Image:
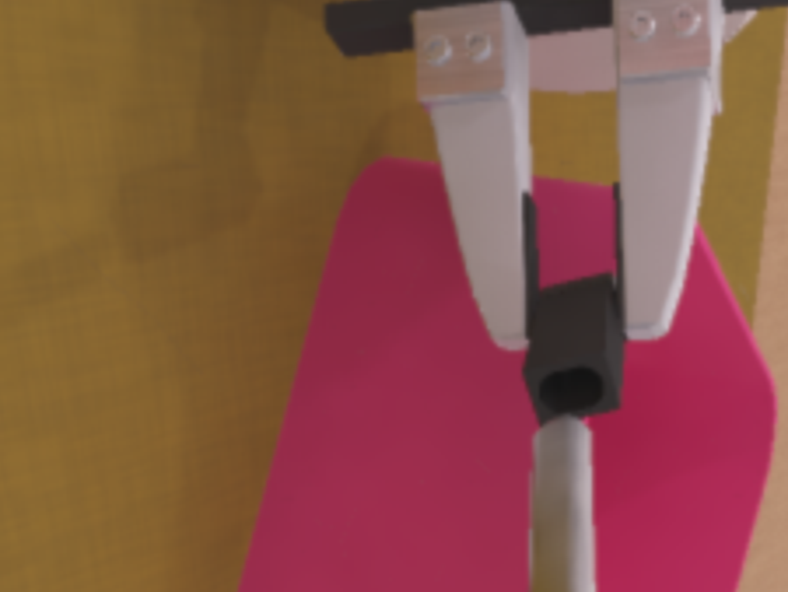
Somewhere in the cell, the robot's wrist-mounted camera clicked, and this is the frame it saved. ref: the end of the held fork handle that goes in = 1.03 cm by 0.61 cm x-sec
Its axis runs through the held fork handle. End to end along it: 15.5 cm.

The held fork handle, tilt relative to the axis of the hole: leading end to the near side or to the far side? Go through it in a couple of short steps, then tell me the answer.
If it were straight, the held fork handle would be seen about 25° from end-on
It's seen about 30° from end-on
Its rear end leans 30 - 25 = 5° to the far side, so its leading end points to the near side
Final answer: near side
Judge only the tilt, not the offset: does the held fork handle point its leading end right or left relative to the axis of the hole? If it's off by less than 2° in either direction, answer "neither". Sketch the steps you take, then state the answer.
Leading end at (561, 427)
30 mm back along its center line: (561, 525)
If it were straight, that would be at (548, 508)
The difference has a component of 15.2 px right
At about 6.37 px/mm, that's 15.2 / 6.37 = 2.4 mm
Its rear end leans asin(2.4 / 30) = 5° that way, so its leading end points left
Final answer: left
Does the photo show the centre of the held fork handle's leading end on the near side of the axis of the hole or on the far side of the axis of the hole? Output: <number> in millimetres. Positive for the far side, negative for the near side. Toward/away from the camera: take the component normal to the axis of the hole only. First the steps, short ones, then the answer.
Leading end at (561, 427), hole at (571, 390)
Gap along the axis ≈ 7.0 mm
Pushed straight in, it lands at (563, 410)
Its miss has a component of 21.4 px to the far side
Scale that way ≈ 5.36 px/mm
Offset = 21.4 / 5.36 = 4.0 mm
Final answer: +4.0
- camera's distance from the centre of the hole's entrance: 23.4 cm
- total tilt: 7°
